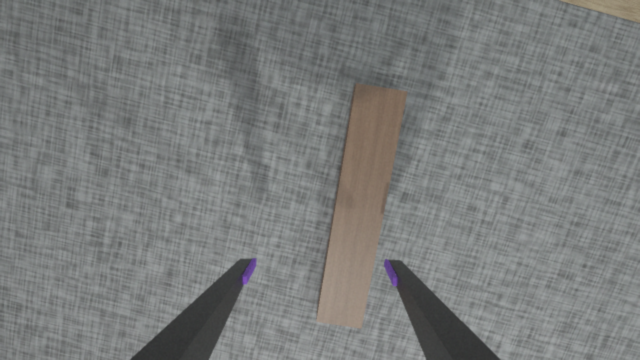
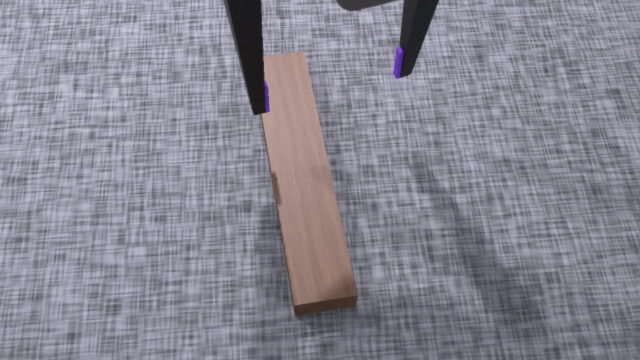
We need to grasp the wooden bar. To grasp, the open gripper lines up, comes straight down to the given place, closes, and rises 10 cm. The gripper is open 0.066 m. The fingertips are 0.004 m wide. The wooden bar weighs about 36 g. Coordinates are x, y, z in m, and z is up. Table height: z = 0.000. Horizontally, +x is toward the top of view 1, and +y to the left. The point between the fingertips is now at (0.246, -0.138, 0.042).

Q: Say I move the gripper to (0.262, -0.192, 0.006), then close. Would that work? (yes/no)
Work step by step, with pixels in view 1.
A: Open fingertips: (354, 213) and (459, 214)
Their height above the table: 0.006 m
Way in: a finger hits the wooden bar at (354, 218).
Answer: no

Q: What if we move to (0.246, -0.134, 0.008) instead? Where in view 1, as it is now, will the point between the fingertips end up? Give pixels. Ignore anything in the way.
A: (314, 238)

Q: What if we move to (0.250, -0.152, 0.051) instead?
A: (348, 262)
